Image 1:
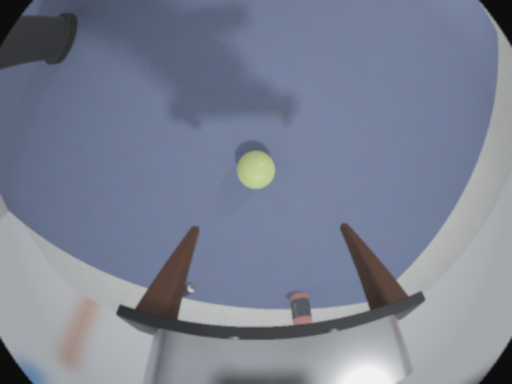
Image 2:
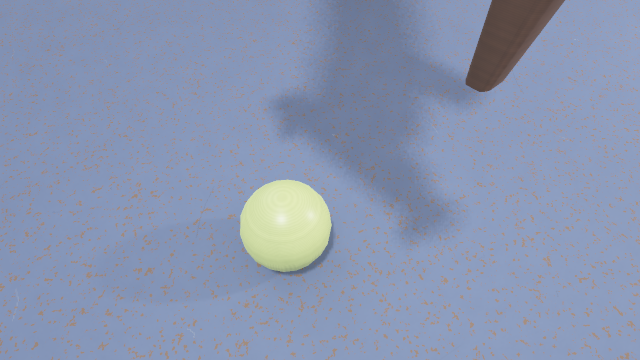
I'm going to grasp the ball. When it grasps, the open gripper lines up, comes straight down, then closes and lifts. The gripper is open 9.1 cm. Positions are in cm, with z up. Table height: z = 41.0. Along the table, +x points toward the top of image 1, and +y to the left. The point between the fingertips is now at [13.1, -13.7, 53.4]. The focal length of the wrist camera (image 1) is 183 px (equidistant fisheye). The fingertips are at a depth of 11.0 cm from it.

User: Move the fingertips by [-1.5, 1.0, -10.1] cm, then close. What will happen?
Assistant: It's held firmly, and lifts cleanly.

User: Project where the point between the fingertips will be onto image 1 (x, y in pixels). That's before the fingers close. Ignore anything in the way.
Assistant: [255, 176]

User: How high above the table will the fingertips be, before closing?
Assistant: 2.3 cm

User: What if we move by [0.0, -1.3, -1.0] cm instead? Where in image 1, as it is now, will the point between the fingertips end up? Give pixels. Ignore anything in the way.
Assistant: [291, 218]

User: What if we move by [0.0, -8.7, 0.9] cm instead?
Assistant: [392, 230]

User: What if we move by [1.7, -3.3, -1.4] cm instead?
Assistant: [321, 193]

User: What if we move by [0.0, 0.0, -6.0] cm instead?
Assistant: [266, 181]
